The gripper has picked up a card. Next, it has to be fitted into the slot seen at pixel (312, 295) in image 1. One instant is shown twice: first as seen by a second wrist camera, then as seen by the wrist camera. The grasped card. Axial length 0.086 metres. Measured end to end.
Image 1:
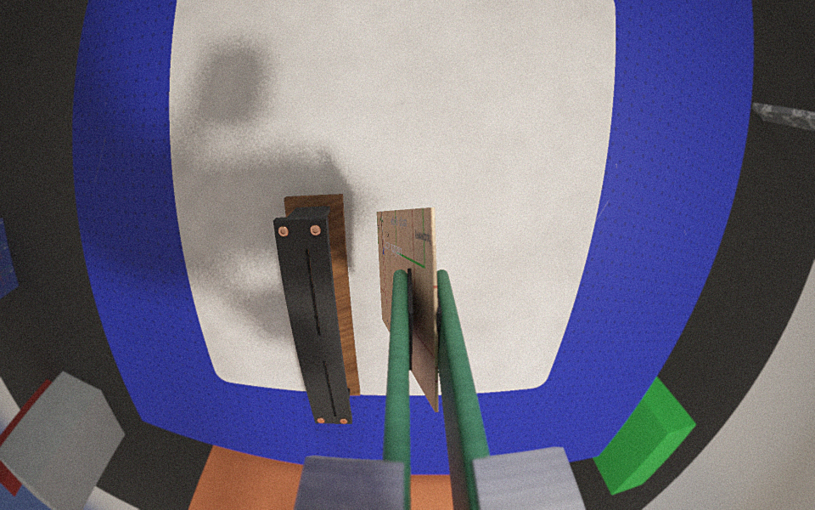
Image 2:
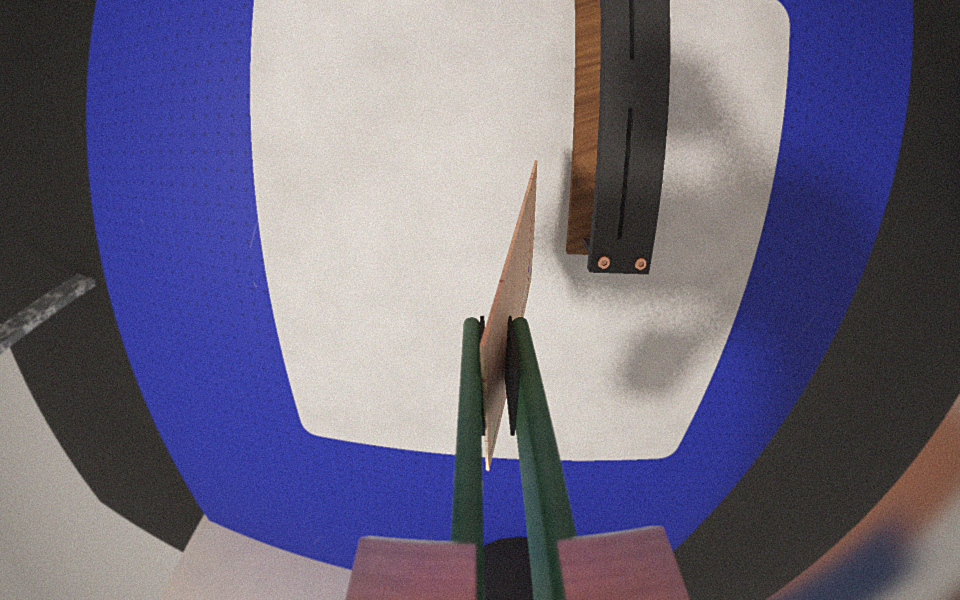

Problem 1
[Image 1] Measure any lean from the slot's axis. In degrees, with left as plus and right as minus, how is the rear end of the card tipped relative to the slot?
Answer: -6°

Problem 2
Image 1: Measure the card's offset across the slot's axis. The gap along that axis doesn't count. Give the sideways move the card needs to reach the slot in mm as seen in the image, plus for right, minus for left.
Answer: -30 mm

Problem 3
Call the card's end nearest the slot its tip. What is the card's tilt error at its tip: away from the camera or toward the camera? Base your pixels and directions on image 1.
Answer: The tip is off by 18° away from the camera.

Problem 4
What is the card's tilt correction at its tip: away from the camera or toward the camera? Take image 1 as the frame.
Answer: The tip needs 18° toward the camera.

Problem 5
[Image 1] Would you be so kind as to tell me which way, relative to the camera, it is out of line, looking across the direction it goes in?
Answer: Toward the camera

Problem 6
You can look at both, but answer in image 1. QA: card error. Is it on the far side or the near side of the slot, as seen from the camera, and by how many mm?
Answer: Near side, 31 mm

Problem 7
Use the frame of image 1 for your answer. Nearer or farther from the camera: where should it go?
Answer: farther
